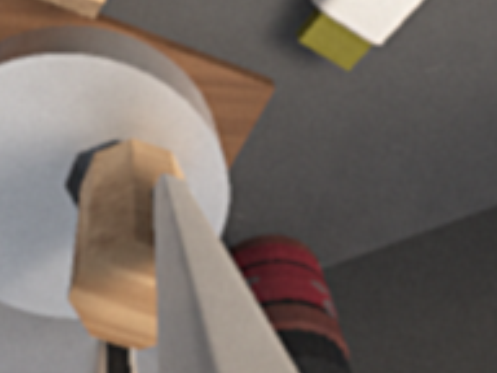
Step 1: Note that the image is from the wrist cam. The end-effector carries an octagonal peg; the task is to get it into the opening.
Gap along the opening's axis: 0.0012 m
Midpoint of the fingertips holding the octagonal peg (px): (138, 239)

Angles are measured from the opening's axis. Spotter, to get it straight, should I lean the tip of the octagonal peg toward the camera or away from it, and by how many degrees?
Toward the camera, 2.5°
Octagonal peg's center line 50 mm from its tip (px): (136, 283)
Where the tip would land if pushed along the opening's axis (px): (133, 183)
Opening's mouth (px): (116, 185)
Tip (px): (134, 185)
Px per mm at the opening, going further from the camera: 2.5

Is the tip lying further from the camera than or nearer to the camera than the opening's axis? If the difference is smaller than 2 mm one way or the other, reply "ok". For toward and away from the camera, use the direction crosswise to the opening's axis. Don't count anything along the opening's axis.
ok
